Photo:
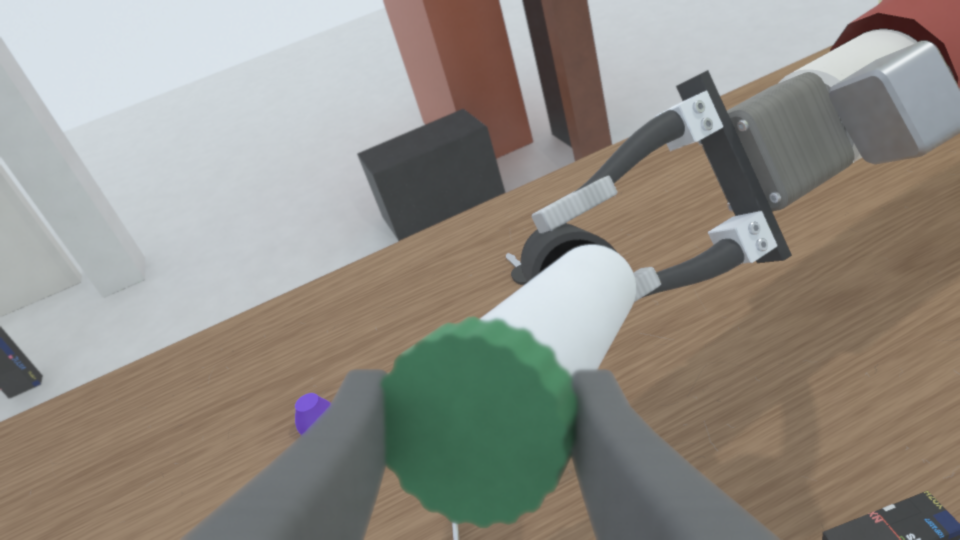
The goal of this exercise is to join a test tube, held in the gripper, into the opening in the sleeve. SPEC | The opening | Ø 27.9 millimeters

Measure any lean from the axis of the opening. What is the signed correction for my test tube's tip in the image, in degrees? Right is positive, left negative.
-19°

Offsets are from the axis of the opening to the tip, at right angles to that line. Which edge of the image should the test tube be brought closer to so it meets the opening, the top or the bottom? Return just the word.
bottom

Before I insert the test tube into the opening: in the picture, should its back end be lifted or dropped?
Lifted

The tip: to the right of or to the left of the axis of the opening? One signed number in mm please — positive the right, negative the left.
1

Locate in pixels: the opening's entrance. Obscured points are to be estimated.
(577, 278)

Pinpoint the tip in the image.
(593, 286)

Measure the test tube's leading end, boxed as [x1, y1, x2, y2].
[556, 248, 632, 323]

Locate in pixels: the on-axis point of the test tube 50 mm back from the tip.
(558, 326)

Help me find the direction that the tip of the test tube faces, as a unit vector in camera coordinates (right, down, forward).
[0.32, -0.18, 0.93]

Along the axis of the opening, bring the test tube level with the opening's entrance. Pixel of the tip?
(581, 276)

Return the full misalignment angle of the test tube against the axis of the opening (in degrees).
20°
